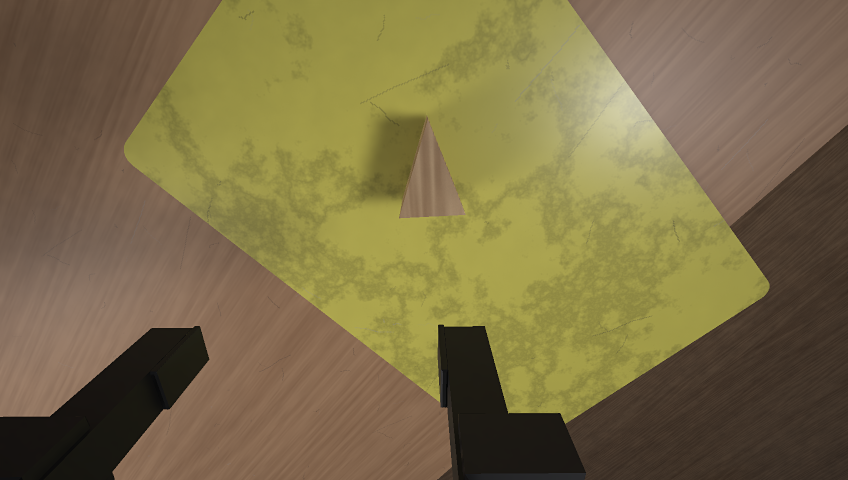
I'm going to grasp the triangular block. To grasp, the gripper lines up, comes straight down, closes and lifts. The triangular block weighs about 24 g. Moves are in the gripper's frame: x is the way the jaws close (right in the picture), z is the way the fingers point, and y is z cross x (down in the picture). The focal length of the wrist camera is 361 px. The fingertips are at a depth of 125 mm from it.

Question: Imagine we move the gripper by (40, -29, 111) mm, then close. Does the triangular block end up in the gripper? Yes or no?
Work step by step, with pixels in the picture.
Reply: Open fingertips: (364, 183) and (497, 182)
Their height above the table: 19 mm
Way in: clear.
The fingers overlap it by 23 mm from their tips.
Width at the pads: 31 mm
Once gripped, the pads press on it about 20° from head-on.
Weight: about 24 g
Center of mass: (430, 177), 4 mm horizontally from the middle of where it's gripped
The pads can hold that.
Answer: Yes
